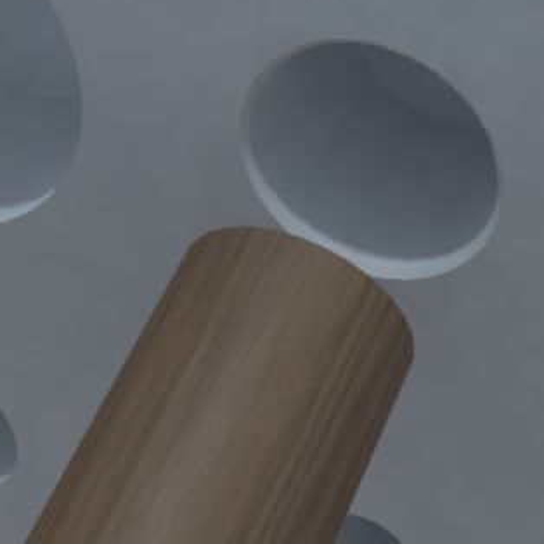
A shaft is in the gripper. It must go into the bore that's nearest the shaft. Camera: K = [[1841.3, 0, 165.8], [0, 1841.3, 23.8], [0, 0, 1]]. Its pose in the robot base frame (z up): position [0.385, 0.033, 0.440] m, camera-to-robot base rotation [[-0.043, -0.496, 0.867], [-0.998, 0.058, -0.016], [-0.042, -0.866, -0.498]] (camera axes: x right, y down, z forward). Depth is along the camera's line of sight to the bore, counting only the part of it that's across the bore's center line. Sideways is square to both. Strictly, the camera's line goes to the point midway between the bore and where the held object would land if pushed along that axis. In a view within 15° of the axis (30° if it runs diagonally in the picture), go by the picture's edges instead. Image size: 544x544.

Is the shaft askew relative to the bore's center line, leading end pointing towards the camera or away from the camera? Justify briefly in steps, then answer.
Leading end at [295, 312]
30 mm back along its center line: [196, 513]
If it were straight, that would be at [191, 469]
The difference has a component of 39.1 px away from the camera
At about 5.78 px/mm, that's 39.1 / 5.78 = 6.8 mm
Its rear end leans asin(6.8 / 30) = 13° that way, so its leading end points towards the camera
=> towards
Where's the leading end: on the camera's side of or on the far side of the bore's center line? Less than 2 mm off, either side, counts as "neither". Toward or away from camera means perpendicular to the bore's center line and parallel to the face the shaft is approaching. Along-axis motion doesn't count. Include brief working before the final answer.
Leading end at [295, 312], bore at [367, 162]
Gap along the axis ≈ 25.3 mm
Pushed straight in, it lands at [368, 202]
Its miss has a component of 32.7 px away from the camera
Scale that way ≈ 5.76 px/mm
Offset = 32.7 / 5.76 = 5.7 mm
=> far side
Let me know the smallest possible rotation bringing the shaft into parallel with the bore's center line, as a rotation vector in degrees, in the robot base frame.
[7, 13, 0]
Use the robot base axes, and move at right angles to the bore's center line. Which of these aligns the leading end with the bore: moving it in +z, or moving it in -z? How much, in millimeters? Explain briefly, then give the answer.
Move right ≈ -3.0 mm, along [-0.43, -0.79, -0.44]
Move away from the camera ≈ -5.7 mm, along [0.21, 0.39, -0.90]
z: -3.0 × -0.44 + -5.7 × -0.9 = 6.4 mm
=> 6.4 mm +z
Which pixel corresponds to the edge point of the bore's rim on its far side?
[313, 244]
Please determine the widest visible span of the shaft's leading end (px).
252
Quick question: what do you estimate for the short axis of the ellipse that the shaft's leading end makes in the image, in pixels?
135
